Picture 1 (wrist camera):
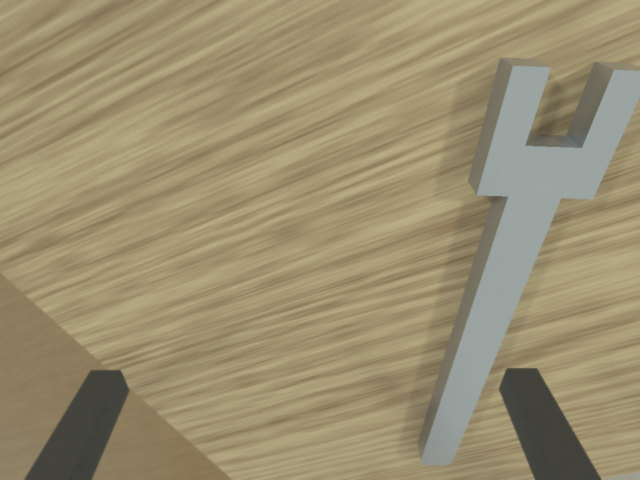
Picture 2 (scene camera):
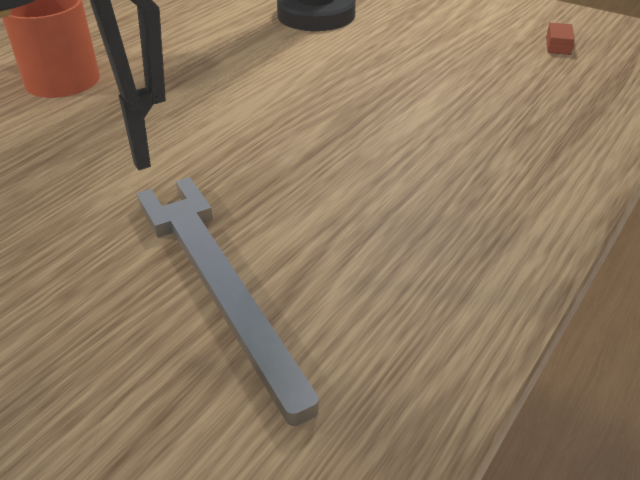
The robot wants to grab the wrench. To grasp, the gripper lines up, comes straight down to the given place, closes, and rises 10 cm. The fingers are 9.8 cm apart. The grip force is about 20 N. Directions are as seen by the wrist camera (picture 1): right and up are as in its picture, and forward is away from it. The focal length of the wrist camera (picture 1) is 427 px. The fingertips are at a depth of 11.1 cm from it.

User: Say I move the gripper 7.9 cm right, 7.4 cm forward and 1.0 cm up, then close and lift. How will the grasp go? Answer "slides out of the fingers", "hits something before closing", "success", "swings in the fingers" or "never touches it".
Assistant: success

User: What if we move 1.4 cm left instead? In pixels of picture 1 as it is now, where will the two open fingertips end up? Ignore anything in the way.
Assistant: [70, 381] and [447, 379]

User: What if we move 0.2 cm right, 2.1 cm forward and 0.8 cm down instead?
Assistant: [161, 385] and [478, 384]

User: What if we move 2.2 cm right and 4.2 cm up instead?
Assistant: [211, 220] and [588, 218]

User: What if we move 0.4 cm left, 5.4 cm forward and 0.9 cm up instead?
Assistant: [179, 312] and [432, 311]

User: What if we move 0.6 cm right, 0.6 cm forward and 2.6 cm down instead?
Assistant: [156, 470] and [515, 469]

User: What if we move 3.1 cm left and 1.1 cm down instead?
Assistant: [4, 424] and [381, 423]
